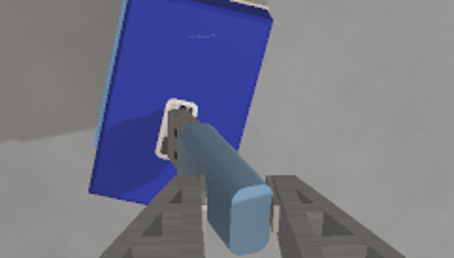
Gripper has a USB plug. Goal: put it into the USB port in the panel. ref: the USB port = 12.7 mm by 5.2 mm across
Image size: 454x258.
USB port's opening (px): (176, 130)
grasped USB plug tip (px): (176, 132)
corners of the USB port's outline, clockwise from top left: (171, 102), (193, 107), (181, 157), (159, 153)
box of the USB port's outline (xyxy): [159, 102, 193, 157]
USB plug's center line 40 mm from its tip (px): (248, 218)
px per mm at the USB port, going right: 4.4
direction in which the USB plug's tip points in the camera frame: [-0.34, -0.44, 0.83]
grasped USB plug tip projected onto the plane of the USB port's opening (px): (176, 130)
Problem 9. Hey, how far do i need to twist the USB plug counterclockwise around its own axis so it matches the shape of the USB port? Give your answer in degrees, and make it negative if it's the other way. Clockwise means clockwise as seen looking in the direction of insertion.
-13
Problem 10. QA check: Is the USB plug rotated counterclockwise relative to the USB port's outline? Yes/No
Yes
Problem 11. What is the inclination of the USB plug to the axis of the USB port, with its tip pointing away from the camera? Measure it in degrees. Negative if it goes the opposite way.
-5
